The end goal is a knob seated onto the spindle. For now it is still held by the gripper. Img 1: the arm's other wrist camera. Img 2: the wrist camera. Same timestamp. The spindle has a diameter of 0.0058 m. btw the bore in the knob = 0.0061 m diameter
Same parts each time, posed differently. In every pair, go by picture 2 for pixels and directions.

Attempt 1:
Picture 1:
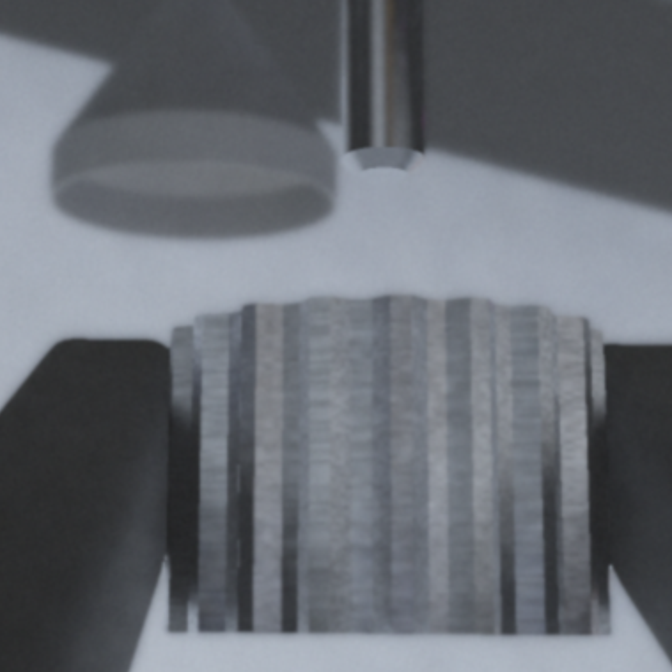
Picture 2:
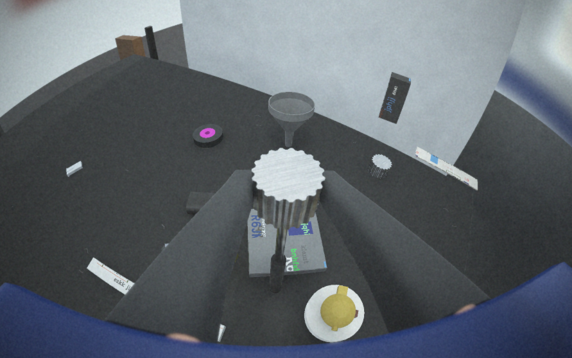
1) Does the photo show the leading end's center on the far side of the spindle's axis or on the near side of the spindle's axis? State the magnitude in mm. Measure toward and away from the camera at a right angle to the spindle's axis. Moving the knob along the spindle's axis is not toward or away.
0.0 mm
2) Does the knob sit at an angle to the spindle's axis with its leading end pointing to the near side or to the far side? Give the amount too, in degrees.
0.0°
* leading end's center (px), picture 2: [285, 202]
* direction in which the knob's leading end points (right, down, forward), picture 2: [-0.02, 0.68, 0.73]

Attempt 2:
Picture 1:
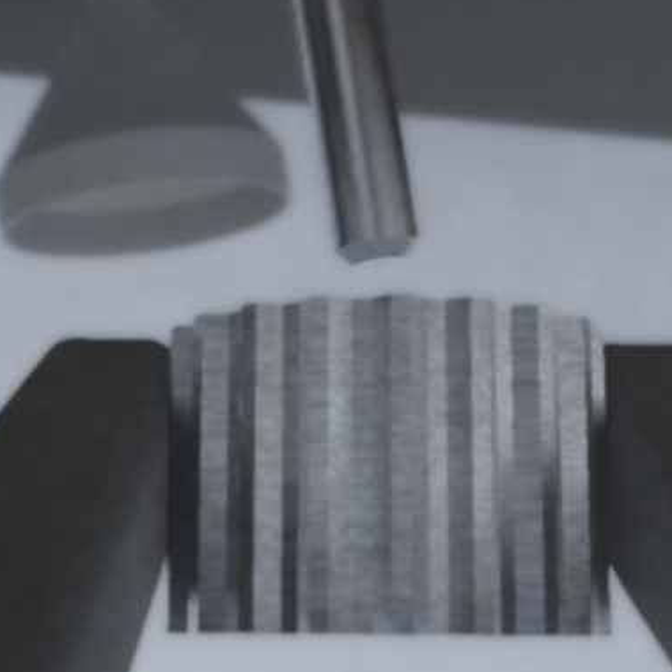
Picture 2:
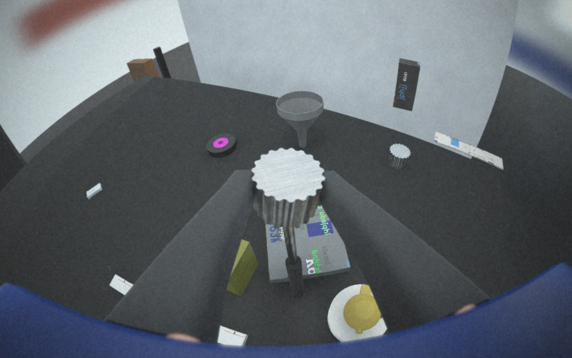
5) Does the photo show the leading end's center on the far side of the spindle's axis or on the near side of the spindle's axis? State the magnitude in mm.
far side, 3.2 mm
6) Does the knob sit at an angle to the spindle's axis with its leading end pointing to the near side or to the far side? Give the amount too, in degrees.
far side, 2.5°
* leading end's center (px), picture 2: [285, 202]
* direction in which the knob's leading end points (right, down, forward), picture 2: [-0.02, 0.68, 0.73]

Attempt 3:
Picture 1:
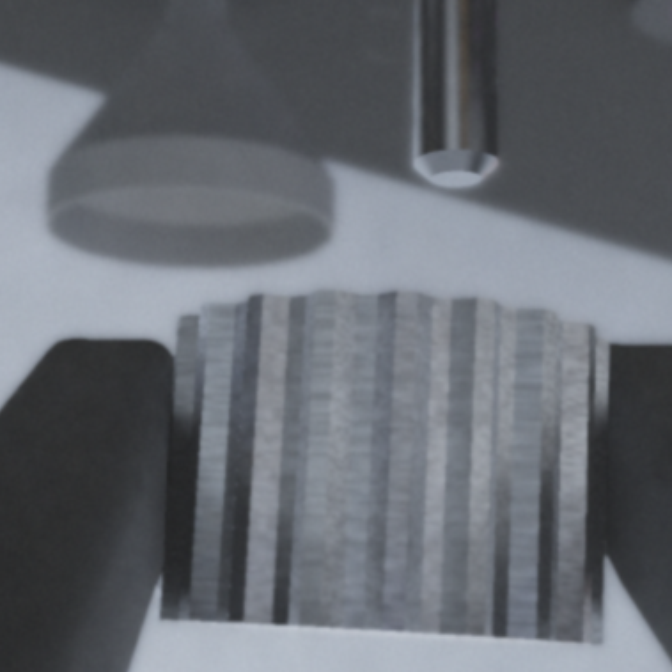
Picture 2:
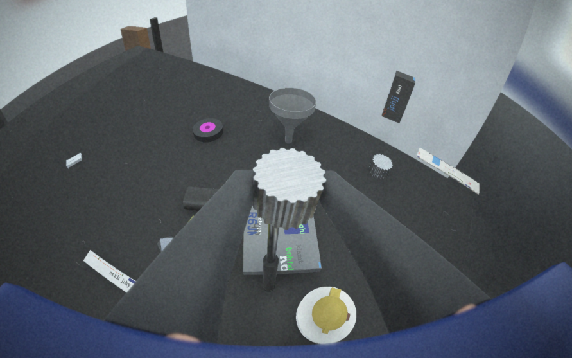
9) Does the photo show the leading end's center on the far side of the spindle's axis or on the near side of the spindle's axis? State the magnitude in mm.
far side, 3.0 mm
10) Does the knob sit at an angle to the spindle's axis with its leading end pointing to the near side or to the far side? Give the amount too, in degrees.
near side, 1.3°
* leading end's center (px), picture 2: [284, 202]
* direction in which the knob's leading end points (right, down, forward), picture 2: [-0.06, 0.68, 0.73]
